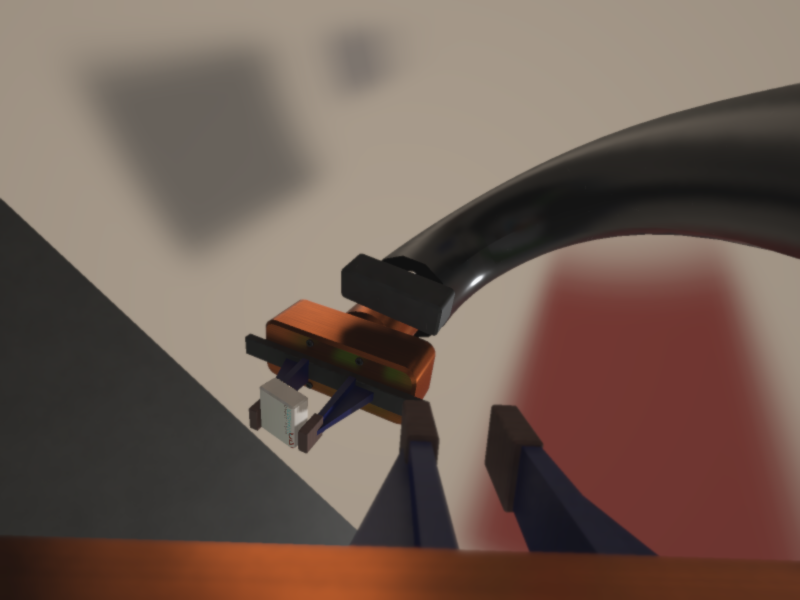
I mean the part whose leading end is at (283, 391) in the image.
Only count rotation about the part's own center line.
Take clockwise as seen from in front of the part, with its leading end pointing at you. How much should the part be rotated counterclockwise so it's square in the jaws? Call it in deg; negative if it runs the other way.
10
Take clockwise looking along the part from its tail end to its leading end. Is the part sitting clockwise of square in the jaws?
No
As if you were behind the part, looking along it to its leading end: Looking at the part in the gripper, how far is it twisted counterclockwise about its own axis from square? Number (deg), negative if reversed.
10
